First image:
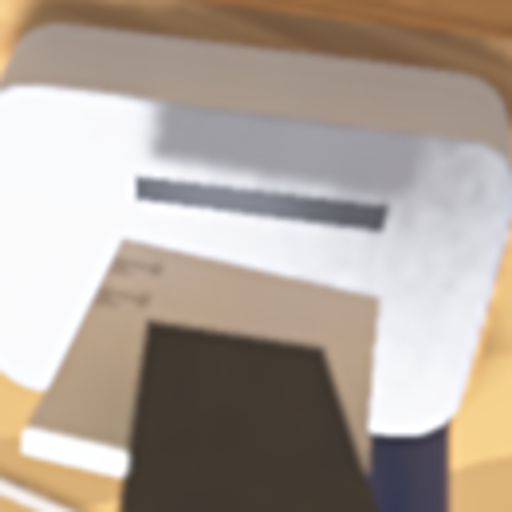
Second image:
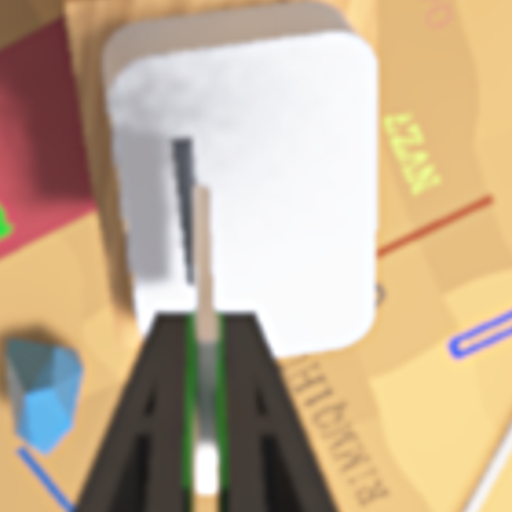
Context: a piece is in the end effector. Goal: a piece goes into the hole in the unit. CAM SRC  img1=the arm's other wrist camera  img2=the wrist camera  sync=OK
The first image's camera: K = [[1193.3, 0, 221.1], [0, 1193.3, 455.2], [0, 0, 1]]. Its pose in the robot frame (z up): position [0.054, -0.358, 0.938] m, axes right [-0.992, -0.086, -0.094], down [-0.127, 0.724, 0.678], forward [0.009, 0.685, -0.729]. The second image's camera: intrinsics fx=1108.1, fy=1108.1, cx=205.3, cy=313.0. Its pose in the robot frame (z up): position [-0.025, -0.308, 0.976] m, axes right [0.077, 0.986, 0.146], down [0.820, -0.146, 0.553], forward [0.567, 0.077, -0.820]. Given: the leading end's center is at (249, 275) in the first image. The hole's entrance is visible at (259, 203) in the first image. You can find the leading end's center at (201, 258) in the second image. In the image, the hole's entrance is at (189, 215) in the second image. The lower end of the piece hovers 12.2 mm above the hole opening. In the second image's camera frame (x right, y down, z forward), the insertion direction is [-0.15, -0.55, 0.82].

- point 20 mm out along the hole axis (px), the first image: (243, 325)
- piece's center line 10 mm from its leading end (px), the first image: (234, 328)
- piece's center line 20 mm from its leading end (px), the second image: (204, 353)
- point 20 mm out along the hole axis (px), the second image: (209, 288)
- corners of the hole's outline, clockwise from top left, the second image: (170, 138), (192, 135), (206, 285), (186, 288)
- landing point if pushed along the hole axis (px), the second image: (189, 215)
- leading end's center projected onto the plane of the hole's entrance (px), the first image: (258, 204)
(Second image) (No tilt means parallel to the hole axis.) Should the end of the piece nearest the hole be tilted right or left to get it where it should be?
left
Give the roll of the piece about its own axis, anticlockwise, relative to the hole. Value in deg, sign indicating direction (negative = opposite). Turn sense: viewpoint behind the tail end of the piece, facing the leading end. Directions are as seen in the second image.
-5
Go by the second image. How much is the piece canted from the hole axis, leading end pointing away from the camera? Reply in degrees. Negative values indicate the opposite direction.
-2
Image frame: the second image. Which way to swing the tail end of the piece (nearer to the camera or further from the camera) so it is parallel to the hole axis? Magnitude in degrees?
nearer, 2°
